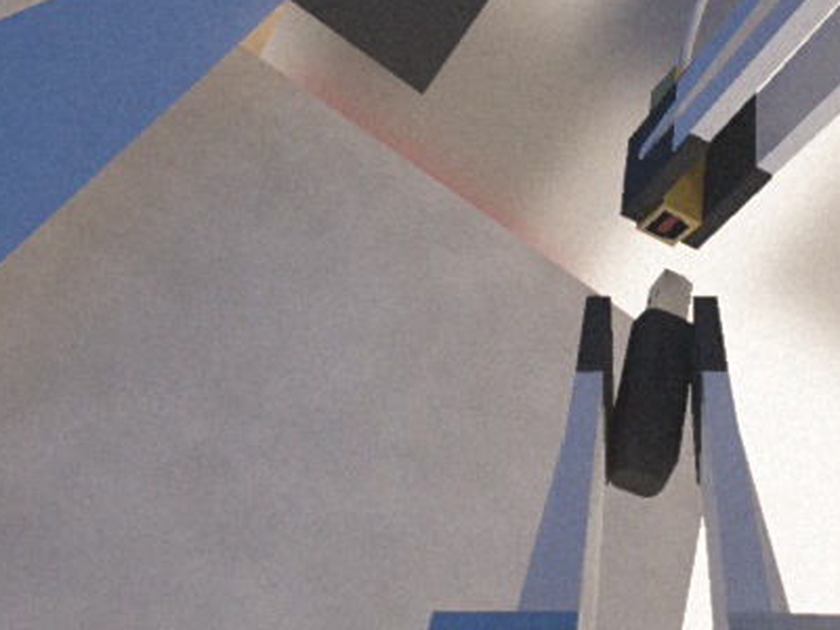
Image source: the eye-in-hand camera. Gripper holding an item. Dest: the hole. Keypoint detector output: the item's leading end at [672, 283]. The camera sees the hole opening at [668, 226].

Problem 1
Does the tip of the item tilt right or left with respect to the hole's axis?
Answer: right
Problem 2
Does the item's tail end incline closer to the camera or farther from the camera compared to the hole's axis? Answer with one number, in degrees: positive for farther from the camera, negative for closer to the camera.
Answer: -3
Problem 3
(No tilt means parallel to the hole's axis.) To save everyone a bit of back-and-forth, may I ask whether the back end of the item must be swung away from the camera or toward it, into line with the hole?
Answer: Away
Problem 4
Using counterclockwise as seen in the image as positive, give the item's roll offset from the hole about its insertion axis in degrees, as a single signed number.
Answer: 9
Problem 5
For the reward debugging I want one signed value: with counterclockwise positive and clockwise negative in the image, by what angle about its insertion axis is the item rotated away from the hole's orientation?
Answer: 9°
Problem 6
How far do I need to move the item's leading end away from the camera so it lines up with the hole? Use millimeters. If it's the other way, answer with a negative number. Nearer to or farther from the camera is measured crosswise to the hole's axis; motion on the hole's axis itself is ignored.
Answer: -1.2
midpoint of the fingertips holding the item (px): [652, 350]
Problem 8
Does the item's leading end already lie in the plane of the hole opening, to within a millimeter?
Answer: no
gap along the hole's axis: 14.8 mm
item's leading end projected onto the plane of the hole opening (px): [676, 230]
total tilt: 5 degrees
